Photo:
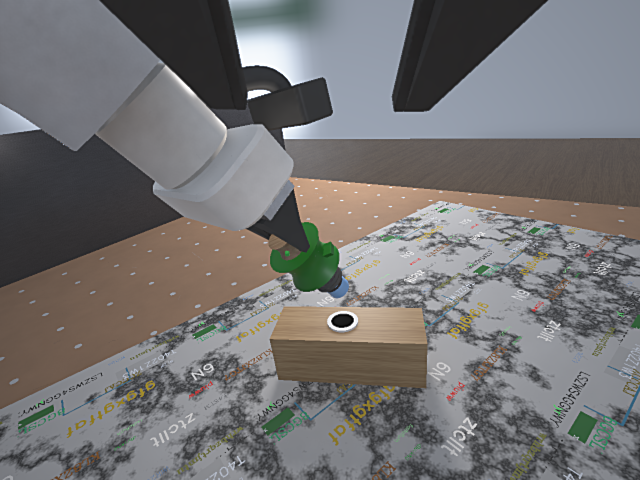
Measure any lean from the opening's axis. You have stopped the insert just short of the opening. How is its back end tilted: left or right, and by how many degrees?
Left, 28°
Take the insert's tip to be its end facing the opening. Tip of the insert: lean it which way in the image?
Left
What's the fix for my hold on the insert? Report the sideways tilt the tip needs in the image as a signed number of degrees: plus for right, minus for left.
-28°
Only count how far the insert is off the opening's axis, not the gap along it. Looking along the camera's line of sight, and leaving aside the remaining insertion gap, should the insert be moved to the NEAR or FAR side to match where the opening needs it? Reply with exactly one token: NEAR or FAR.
NEAR
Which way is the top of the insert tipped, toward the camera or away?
toward
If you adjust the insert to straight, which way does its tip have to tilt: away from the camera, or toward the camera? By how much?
Toward the camera, 21 degrees
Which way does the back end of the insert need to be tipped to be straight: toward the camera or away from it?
The back end needs to be tipped away from the camera.
